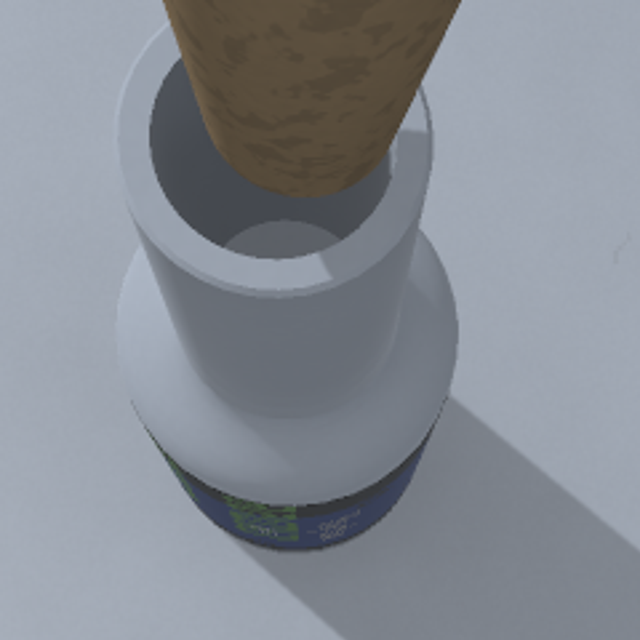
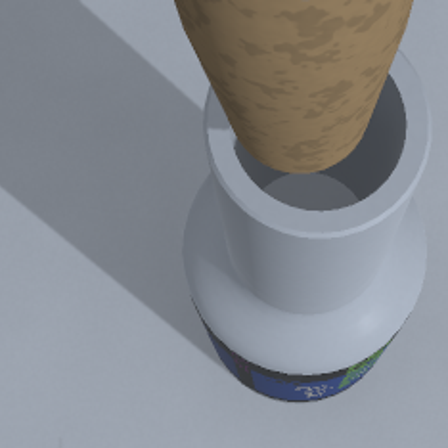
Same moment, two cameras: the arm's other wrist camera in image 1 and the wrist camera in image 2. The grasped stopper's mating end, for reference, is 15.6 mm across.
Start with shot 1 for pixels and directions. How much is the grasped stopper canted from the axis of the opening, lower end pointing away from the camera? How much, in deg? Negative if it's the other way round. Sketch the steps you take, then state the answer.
Lower end at (301, 100)
10 mm back along its center line: (306, 15)
If it were straight, that would be at (299, 13)
The difference has a component of 2.0 px nearer to the camera
At about 18.21 px/mm, that's 2.0 / 18.21 = 0.1 mm
Its upper end leans asin(0.1 / 10) = 1° that way, so its lower end points further from the camera
So: 1
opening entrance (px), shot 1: (274, 137)
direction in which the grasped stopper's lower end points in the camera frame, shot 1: [-0.09, 0.05, 0.99]
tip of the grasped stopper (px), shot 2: (299, 103)
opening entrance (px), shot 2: (318, 123)
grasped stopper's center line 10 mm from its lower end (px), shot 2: (296, 46)
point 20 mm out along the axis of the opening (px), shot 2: (330, 9)
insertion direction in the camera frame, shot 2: [-0.05, 0.05, 1.00]
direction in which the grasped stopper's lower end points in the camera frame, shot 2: [-0.02, 0.06, 1.00]
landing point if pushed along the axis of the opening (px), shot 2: (298, 125)
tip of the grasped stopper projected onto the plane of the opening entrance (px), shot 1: (302, 134)
